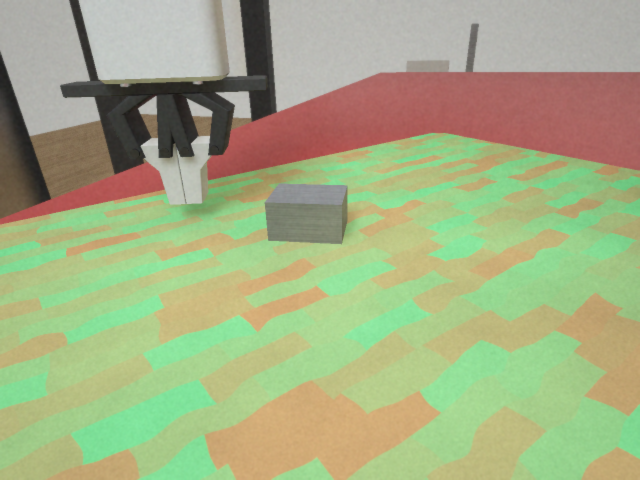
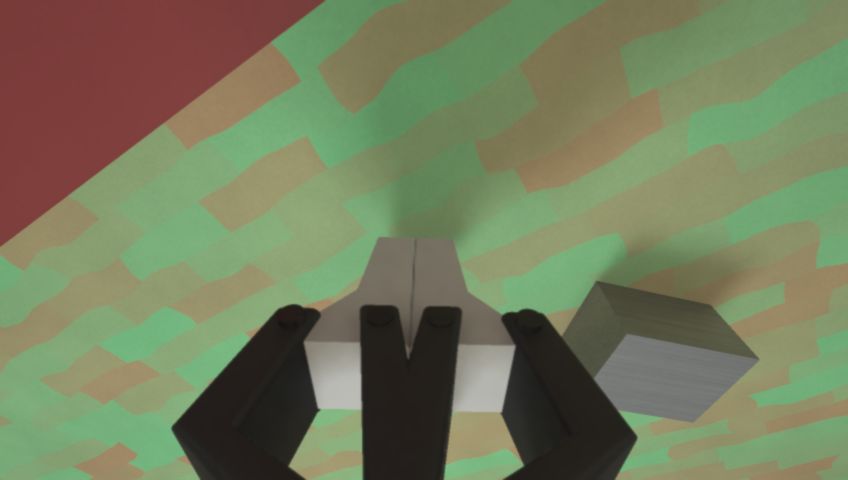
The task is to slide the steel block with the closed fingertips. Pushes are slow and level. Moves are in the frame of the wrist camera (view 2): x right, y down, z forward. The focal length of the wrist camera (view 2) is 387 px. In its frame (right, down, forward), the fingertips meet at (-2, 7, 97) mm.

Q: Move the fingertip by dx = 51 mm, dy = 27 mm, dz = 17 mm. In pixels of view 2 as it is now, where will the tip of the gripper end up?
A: (589, 356)

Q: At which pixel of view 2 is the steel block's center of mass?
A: (645, 352)

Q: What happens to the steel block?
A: It slides, and turns counterclockwise by about 15° (seen from above).
